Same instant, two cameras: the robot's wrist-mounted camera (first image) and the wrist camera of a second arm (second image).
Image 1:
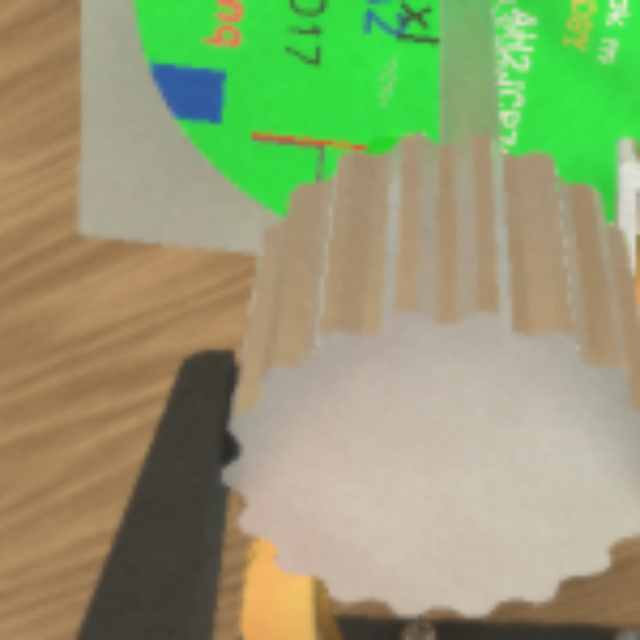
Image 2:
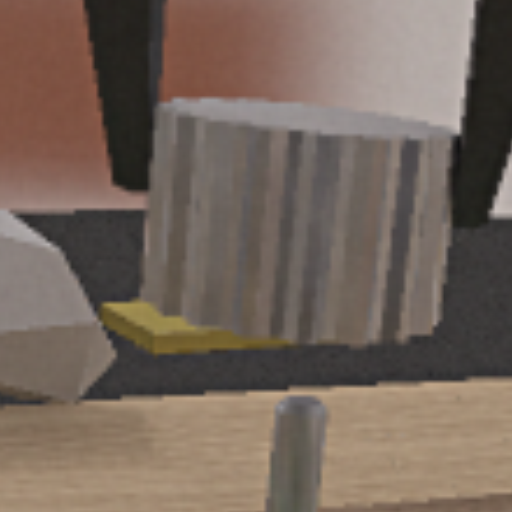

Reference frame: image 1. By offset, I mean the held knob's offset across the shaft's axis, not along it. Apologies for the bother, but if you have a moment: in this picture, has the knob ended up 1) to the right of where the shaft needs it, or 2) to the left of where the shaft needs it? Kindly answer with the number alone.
2
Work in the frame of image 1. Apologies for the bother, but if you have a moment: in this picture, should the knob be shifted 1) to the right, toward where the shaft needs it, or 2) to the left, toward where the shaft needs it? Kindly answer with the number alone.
1
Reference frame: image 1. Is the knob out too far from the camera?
Yes
